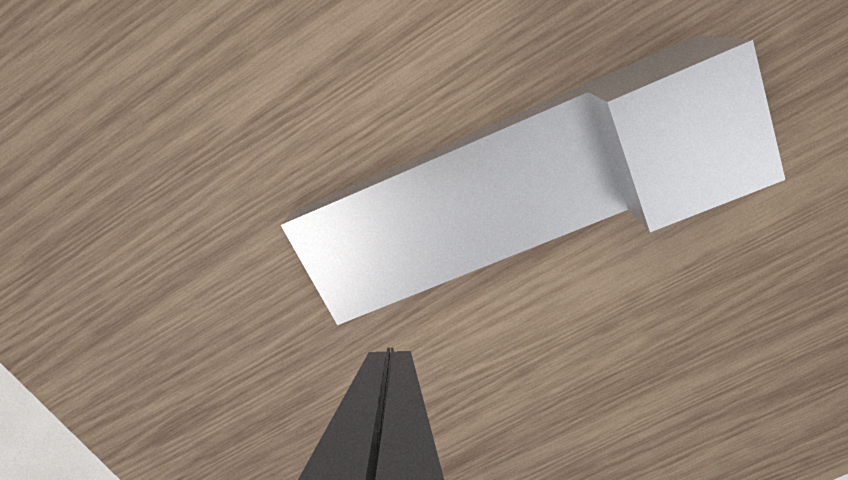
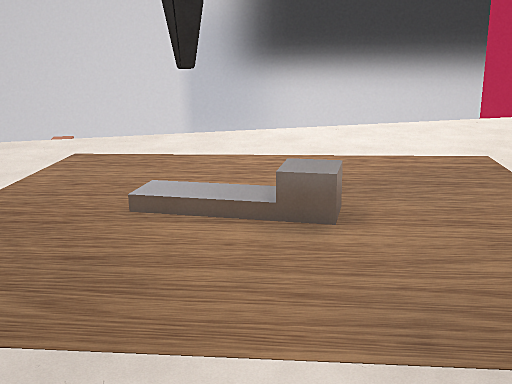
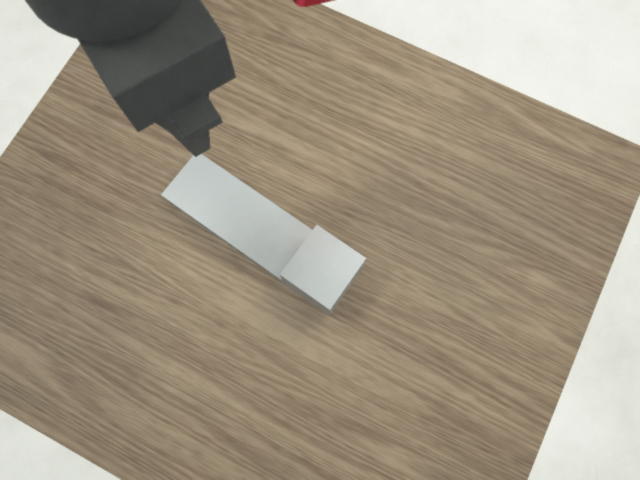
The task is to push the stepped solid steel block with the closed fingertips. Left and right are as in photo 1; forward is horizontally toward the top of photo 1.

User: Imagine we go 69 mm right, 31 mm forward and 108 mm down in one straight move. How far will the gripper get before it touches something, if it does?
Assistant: About 111 mm
